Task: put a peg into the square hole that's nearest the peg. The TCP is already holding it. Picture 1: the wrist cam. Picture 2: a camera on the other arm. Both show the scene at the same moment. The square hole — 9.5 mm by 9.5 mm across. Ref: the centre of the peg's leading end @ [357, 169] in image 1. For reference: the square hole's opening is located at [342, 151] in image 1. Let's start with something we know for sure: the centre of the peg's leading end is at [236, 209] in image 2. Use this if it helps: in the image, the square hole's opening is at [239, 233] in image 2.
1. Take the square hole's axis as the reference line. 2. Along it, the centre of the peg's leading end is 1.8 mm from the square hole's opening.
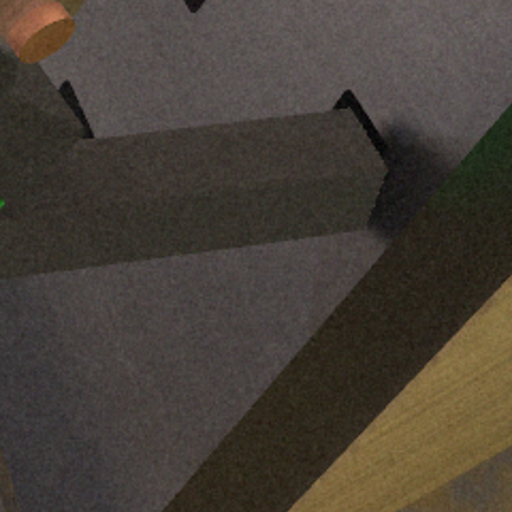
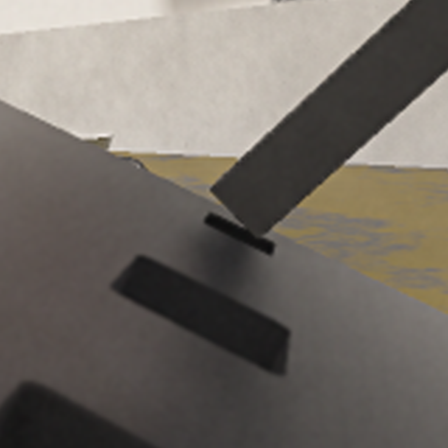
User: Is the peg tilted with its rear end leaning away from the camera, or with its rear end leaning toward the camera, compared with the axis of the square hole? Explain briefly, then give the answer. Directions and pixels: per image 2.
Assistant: If it were straight, the peg would be seen about 80° from end-on
It's seen about 79° from end-on
Its rear end leans 80 - 79 = 1° toward the camera, so its tip points away from the camera
=> toward

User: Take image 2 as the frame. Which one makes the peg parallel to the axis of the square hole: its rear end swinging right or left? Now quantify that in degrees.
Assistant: left, 21°

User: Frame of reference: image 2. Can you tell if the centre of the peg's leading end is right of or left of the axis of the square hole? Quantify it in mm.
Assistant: left, 1.6 mm

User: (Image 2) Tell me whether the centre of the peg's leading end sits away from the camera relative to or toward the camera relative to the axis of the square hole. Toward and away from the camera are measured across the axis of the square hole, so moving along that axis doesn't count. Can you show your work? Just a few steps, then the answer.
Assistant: Image 2: tip at [236, 209], square hole at [239, 233]
Image 1: tip at [357, 169], square hole at [342, 151]
Let g be the gap along the axis, d the offset away from image 2's camera, and s the offset to the right in image 2
s ≈ -1.6 mm
In image 2 it looks 2.6 mm out along the axis: 0.98 g + 0.19 d = 2.6
In image 1 it looks -1.8 mm out along the axis: 0.75 g - 0.53 d + 0.4 s = -1.8
Solving: g = 1.7 mm, d = 4.7 mm
=> away
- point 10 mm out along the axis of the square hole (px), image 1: [264, 137]
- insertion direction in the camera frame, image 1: [0.88, 0.12, 0.45]
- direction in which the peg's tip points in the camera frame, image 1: [0.97, -0.12, 0.19]
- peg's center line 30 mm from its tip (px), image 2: [412, 48]
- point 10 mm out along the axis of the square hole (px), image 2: [273, 163]
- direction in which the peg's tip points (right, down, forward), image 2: [-0.67, 0.69, 0.27]
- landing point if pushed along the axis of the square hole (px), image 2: [231, 221]
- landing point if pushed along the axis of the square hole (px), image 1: [371, 171]

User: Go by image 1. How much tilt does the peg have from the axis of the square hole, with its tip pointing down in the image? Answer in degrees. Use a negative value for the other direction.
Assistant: -16

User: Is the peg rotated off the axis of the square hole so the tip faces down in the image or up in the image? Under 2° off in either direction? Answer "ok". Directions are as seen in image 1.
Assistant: up
